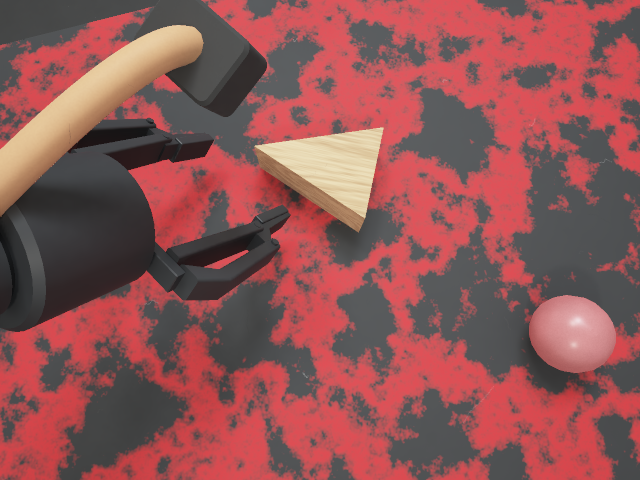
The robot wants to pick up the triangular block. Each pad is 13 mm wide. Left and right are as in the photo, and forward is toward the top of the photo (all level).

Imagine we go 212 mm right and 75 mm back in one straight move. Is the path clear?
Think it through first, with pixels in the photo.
Path of the gripper's tip: [242, 180] to [553, 287]
Height above the table: 27 mm to 27 mm
After 36 mm, a finger hits the triangular block at [256, 150].
Answer: No
